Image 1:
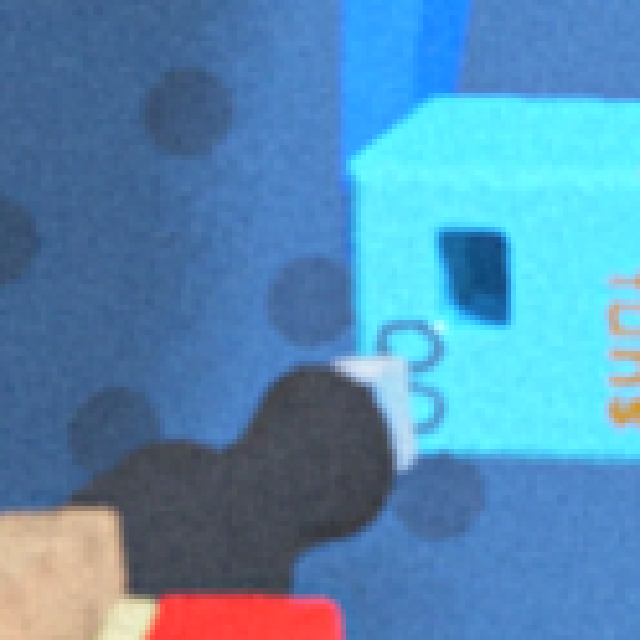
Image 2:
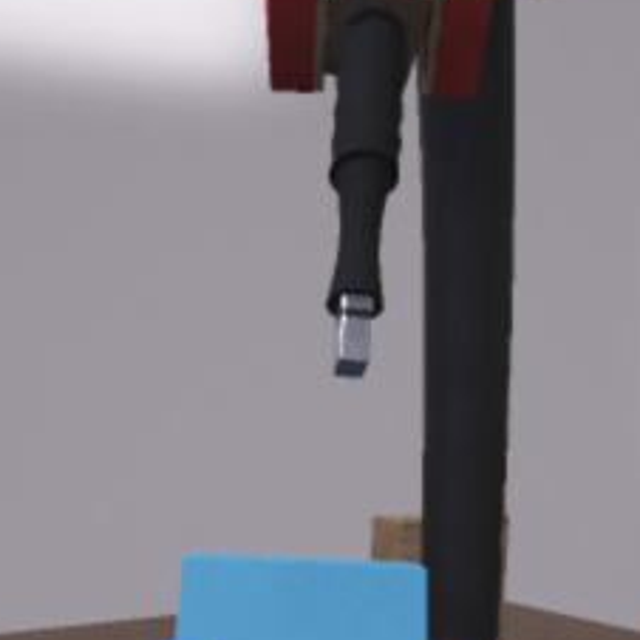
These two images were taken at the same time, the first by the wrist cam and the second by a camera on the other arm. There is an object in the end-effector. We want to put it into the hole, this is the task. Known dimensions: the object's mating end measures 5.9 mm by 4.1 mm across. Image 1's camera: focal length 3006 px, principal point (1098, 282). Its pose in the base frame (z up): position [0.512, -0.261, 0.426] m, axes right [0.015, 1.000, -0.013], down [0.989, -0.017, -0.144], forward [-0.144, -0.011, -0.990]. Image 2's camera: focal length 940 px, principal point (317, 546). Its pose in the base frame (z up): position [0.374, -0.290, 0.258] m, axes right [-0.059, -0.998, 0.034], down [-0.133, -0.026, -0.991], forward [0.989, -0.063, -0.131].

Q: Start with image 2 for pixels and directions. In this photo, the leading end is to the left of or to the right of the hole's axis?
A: Left

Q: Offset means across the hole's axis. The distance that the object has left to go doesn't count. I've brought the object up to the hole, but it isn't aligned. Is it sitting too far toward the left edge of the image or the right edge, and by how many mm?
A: The left edge, 1.3 mm

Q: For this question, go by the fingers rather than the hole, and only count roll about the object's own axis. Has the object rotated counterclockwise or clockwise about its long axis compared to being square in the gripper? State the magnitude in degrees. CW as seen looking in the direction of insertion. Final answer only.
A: Counterclockwise, 5°

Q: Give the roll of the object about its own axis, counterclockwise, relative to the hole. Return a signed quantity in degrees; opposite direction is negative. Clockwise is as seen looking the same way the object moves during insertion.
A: 5

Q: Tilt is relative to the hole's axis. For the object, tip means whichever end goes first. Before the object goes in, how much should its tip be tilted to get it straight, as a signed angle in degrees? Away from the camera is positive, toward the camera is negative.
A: -2°

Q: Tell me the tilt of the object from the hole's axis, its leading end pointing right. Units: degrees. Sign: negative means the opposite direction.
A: -2

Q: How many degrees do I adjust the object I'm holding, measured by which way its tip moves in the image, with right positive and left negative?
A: 2°
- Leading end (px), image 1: (375, 410)
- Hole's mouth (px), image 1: (471, 280)
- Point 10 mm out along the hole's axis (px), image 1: (430, 322)
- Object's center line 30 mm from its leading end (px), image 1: (169, 578)
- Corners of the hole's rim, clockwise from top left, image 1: (432, 229), (507, 231), (509, 332), (435, 329)
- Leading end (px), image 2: (350, 369)
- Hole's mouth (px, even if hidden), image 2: (354, 573)
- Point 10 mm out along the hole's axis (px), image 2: (356, 493)
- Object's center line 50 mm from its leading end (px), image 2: (374, 34)
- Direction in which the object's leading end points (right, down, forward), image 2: [-0.07, 0.97, -0.22]
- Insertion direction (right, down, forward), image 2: [-0.04, 0.96, -0.26]
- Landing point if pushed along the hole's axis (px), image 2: (343, 573)
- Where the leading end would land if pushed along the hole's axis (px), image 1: (492, 286)
